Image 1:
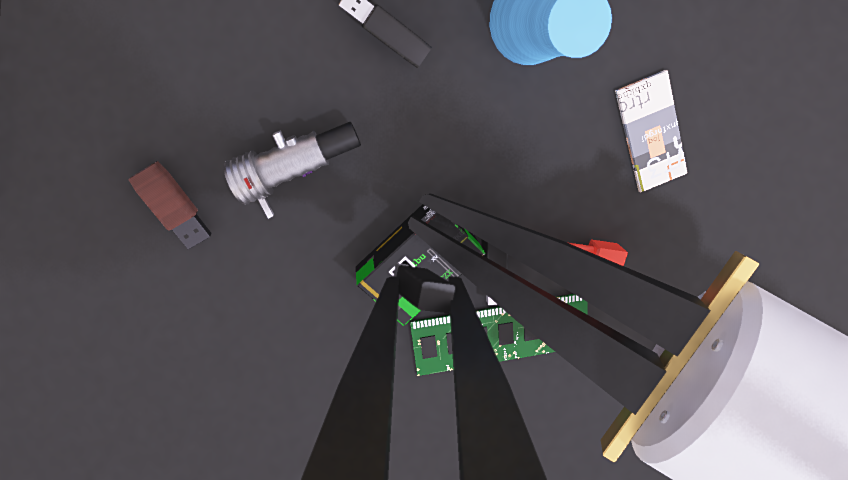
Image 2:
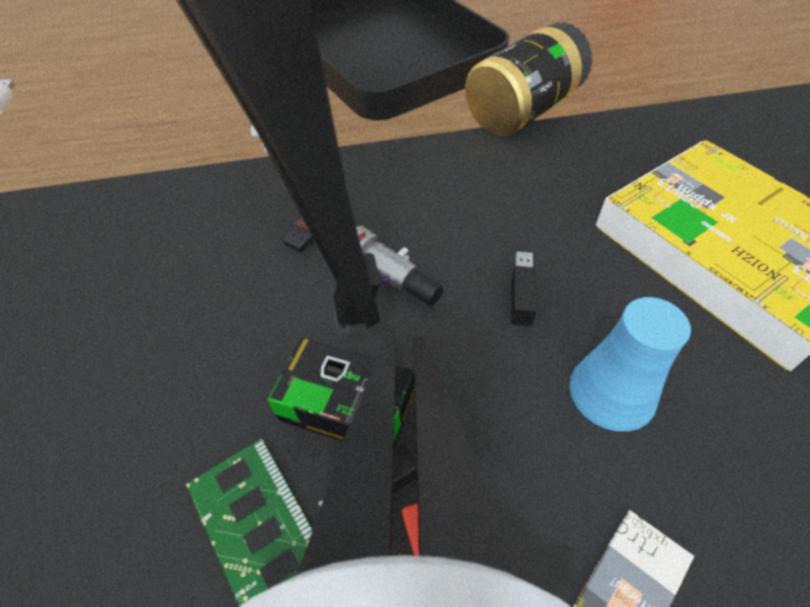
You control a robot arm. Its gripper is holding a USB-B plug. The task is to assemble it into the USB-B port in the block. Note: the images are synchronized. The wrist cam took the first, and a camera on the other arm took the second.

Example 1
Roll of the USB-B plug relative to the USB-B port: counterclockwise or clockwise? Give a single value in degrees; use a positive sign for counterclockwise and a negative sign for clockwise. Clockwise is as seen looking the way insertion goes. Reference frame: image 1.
33

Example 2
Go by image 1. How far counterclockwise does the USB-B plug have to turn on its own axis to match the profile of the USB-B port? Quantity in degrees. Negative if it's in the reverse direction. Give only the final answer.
-33

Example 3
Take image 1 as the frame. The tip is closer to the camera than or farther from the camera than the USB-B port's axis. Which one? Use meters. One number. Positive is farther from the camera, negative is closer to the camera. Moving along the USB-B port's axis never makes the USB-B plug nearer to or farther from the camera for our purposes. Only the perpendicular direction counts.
-0.0100

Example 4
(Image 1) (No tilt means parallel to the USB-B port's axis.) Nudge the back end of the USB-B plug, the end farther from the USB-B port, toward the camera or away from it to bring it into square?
Away from it

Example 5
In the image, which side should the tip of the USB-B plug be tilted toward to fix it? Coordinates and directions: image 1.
Right

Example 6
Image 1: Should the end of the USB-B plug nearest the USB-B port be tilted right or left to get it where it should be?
right

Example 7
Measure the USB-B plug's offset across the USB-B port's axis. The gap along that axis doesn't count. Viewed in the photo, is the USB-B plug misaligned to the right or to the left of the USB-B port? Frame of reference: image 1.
Left

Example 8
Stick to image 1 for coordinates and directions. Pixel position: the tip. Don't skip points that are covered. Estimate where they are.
(401, 273)

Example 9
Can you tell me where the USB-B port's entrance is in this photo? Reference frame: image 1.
(404, 271)

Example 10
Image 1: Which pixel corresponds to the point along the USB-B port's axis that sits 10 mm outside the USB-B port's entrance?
(406, 280)

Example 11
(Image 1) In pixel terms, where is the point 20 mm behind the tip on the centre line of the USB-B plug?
(417, 284)

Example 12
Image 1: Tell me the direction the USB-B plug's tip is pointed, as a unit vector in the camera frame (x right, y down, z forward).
[-0.35, -0.16, 0.92]

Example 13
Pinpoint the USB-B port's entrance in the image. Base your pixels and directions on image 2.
(333, 368)

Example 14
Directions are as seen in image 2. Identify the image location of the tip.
(344, 324)

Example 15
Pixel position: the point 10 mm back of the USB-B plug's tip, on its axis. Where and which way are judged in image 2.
(348, 312)

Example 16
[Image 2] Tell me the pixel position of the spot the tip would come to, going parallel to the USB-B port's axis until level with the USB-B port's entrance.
(350, 353)

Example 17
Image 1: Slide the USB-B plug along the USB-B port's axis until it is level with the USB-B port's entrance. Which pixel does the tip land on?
(396, 252)
